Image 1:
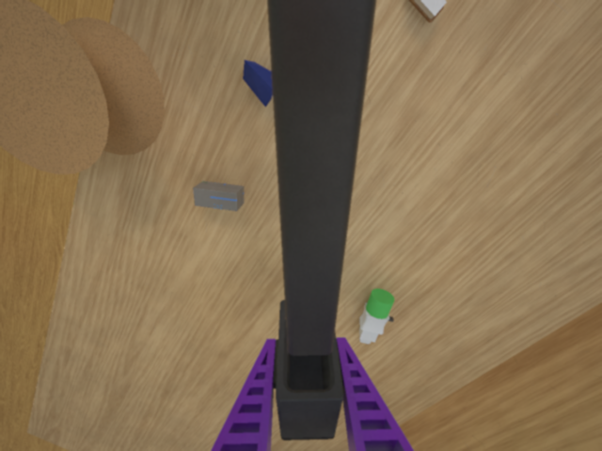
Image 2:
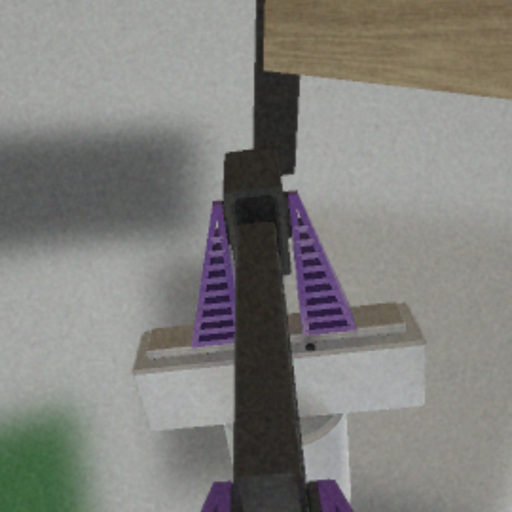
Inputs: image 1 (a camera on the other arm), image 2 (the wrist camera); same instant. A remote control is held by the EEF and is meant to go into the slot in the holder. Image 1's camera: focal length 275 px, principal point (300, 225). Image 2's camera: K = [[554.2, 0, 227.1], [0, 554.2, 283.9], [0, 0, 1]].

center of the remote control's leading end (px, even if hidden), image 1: (308, 312)
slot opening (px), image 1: (307, 341)
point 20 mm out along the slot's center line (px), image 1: (308, 312)
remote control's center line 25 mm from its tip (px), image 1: (309, 263)
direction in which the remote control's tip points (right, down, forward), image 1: [0.00, 0.80, 0.60]
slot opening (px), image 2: (258, 236)
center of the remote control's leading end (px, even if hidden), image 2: (260, 259)
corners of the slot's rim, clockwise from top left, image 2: (233, 200), (273, 195), (282, 269), (244, 273)
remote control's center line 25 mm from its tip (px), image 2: (262, 298)
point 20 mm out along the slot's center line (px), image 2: (260, 262)
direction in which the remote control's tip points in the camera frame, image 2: [0.02, -0.57, 0.82]
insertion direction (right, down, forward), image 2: [0.01, -0.58, 0.82]
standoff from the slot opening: 19.0 mm
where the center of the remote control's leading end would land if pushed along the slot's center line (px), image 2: (258, 235)
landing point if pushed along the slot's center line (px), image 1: (307, 340)
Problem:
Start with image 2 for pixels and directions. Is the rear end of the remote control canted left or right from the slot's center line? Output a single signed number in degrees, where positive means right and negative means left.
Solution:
-0.2
